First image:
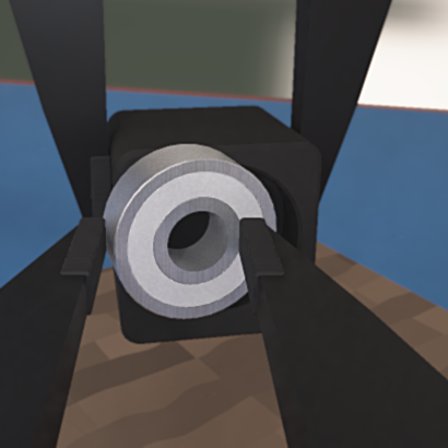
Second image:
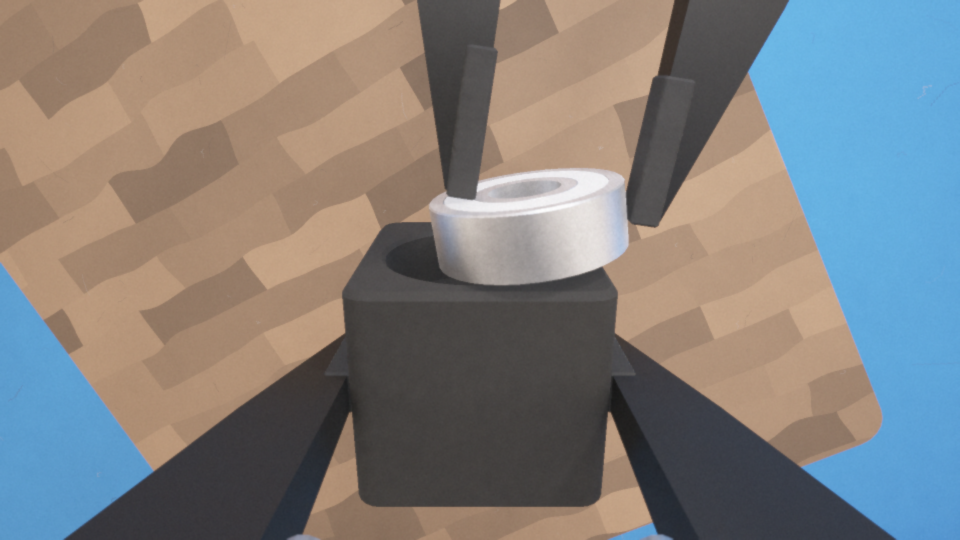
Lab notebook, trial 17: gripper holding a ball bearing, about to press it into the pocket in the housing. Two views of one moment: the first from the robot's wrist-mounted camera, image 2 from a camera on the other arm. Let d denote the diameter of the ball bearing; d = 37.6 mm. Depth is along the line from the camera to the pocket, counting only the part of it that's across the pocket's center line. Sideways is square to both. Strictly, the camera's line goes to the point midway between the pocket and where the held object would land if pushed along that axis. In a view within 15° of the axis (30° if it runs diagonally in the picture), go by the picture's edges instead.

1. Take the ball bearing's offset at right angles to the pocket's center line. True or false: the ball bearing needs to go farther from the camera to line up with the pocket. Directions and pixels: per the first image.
True
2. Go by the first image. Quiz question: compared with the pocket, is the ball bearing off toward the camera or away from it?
Toward it
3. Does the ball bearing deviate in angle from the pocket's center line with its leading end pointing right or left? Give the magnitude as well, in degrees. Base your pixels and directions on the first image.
7.8 deg left
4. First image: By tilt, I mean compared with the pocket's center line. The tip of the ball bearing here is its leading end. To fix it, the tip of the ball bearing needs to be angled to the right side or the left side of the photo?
It needs to be angled to the right side.
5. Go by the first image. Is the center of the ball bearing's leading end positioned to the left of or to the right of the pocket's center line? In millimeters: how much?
7.2 mm left
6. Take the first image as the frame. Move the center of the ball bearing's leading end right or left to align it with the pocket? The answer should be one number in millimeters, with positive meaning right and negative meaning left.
7.2
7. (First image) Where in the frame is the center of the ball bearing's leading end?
(181, 221)
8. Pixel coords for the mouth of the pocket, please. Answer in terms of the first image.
(224, 241)
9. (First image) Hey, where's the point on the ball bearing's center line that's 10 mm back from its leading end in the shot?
(195, 237)
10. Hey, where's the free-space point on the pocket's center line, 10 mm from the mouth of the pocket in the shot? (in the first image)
(234, 259)
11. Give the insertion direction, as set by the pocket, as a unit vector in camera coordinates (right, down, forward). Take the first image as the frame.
[-0.15, -0.27, 0.95]
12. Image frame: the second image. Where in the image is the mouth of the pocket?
(475, 252)
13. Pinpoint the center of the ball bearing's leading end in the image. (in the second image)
(532, 249)
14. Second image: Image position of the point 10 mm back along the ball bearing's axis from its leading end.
(525, 200)
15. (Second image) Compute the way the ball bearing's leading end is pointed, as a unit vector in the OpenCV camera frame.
[0.15, 0.93, 0.32]
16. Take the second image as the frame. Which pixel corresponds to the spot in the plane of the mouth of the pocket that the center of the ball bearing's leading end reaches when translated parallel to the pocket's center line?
(531, 263)
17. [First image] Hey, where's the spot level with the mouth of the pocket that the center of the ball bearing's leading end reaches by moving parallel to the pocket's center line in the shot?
(179, 216)
